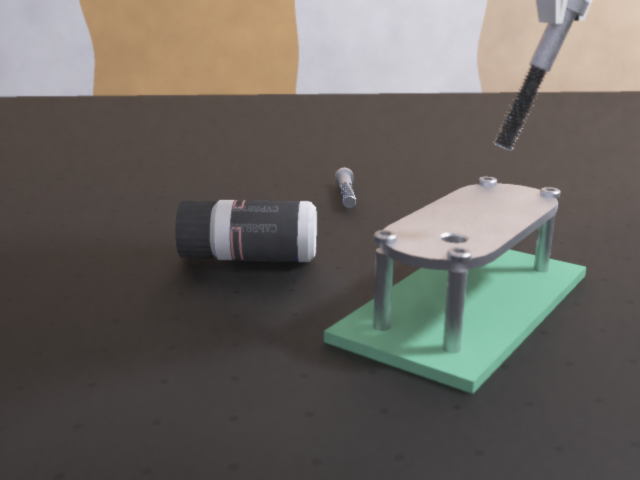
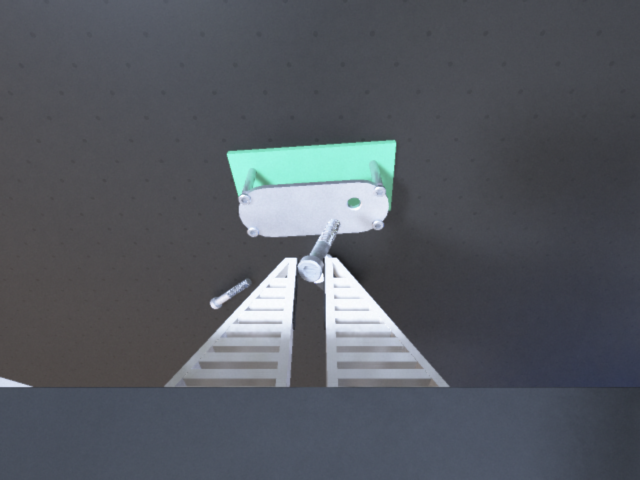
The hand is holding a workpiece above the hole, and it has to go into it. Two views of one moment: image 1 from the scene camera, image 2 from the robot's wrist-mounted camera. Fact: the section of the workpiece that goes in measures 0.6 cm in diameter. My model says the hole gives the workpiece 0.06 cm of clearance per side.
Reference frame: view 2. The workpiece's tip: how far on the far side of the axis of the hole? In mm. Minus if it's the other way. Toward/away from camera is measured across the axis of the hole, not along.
-7.8
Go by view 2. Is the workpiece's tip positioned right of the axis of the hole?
No
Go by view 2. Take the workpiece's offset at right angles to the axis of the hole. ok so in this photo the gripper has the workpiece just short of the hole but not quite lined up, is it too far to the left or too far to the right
too far to the left
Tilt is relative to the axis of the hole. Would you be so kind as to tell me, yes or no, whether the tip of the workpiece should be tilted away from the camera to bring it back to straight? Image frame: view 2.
No
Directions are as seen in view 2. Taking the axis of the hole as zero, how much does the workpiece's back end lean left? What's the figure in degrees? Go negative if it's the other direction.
12.7
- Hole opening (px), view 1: (454, 238)
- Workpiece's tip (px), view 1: (502, 146)
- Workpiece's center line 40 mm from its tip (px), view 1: (569, 3)
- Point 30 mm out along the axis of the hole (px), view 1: (462, 132)
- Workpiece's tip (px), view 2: (334, 224)
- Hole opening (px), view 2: (354, 203)
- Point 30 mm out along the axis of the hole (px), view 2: (358, 241)
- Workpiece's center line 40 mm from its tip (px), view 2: (310, 268)
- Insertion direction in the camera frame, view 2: [0.00, -0.67, 0.74]
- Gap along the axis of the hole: 25.0 mm
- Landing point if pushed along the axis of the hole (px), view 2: (332, 193)
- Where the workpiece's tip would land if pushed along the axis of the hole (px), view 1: (494, 232)
